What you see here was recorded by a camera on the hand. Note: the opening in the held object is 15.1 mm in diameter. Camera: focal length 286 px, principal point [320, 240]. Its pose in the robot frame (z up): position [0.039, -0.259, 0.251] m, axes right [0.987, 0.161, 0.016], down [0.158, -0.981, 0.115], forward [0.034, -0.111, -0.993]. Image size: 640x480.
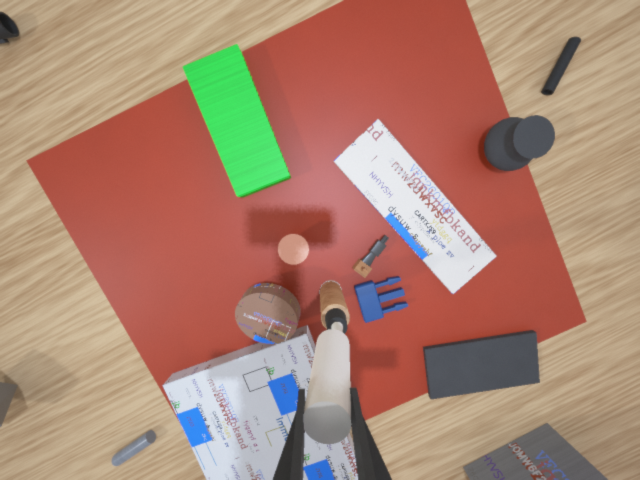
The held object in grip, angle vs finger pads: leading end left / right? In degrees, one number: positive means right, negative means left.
5.9
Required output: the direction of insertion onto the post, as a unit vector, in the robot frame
[0.00, 0.00, -1.00]
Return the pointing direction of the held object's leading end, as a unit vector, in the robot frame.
[0.09, 0.08, -0.99]
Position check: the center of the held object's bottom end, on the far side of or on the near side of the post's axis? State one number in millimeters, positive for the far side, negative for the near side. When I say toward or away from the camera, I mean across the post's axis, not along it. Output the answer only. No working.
-0.6
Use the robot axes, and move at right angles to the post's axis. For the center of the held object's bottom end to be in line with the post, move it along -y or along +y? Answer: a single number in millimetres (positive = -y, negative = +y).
-0.6
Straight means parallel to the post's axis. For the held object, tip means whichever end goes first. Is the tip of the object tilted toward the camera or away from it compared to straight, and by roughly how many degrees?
Toward the camera, 2.5°
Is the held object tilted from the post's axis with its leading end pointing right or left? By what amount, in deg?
6.4° right
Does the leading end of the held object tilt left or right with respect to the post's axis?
Right
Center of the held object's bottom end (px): [332, 344]
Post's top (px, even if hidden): [338, 334]
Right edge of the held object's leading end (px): [349, 342]
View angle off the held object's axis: 30.1°
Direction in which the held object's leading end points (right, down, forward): [0.09, -0.17, 0.98]
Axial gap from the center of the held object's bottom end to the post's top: 12.1 mm
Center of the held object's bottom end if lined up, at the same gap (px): [340, 344]
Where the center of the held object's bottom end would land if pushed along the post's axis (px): [331, 334]
